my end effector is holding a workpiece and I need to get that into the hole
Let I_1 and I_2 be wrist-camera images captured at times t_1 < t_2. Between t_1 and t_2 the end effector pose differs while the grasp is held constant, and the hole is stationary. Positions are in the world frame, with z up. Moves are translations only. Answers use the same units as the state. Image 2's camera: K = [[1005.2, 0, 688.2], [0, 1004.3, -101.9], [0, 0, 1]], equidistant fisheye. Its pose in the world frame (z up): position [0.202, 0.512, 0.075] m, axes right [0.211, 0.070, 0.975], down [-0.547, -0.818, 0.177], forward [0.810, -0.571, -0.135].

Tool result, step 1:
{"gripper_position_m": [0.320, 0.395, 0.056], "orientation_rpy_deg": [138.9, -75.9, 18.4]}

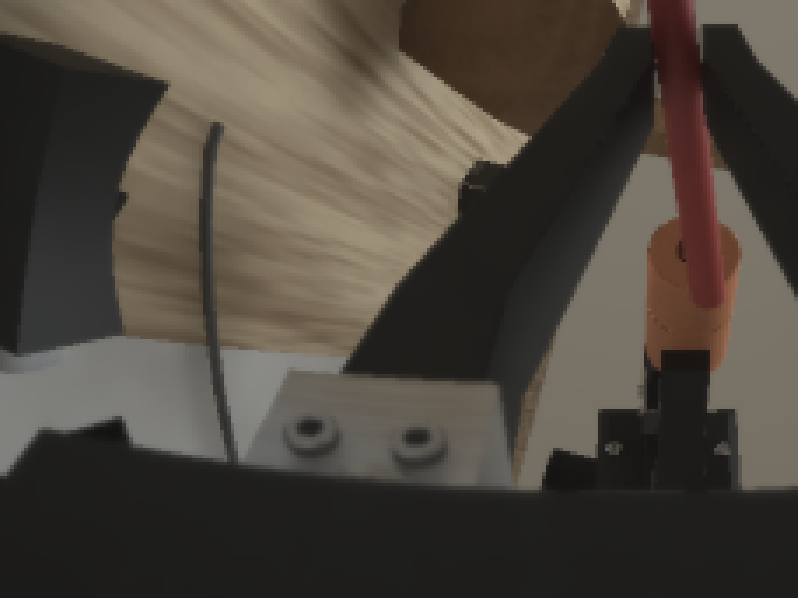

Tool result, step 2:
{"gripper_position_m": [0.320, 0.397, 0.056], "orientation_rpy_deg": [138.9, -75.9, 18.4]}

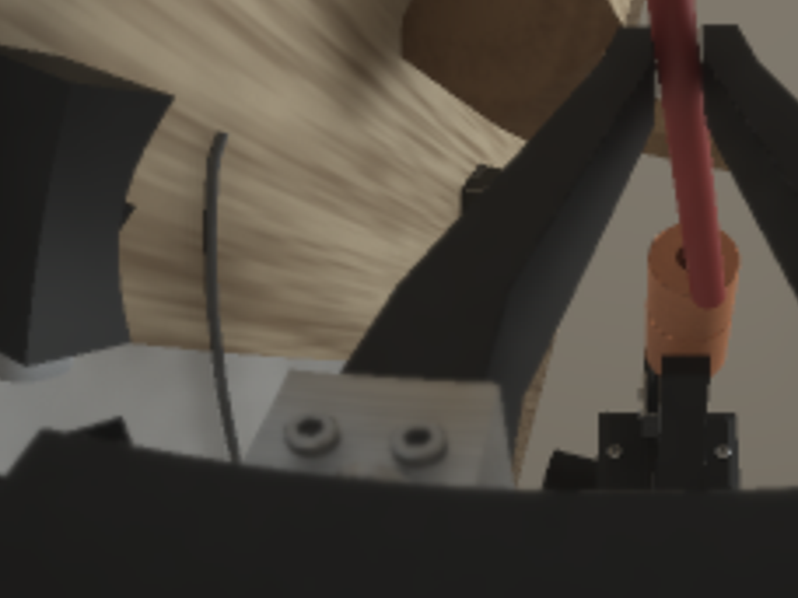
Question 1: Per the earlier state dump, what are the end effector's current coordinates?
[0.320, 0.397, 0.056]

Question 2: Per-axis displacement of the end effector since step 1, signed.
[0.000, 0.002, 0.000]

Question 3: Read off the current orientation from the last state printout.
[138.9, -75.9, 18.4]
